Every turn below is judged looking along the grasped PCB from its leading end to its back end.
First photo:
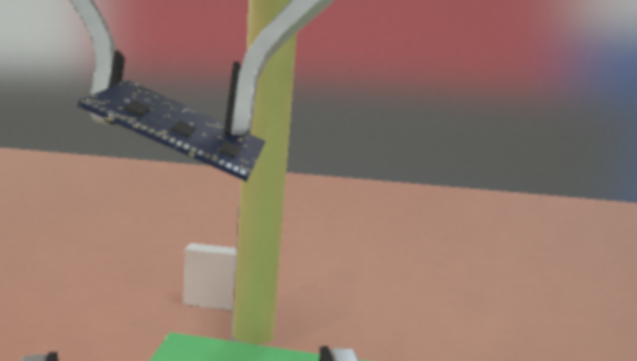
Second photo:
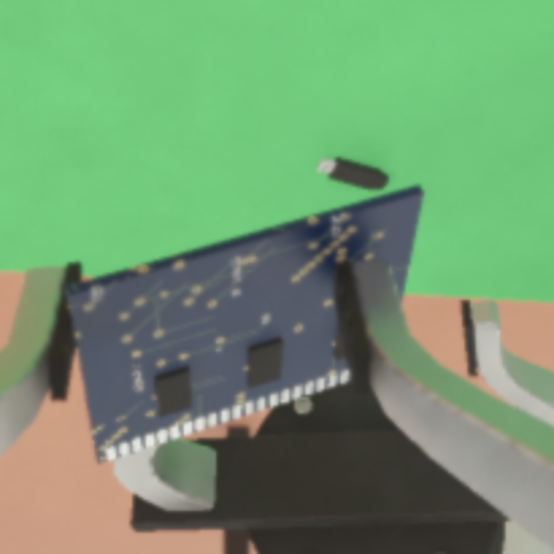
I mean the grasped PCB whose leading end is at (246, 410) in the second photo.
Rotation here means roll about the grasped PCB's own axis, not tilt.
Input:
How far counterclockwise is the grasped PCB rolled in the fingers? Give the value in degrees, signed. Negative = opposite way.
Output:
-18

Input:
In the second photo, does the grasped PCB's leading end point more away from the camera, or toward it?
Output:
Away
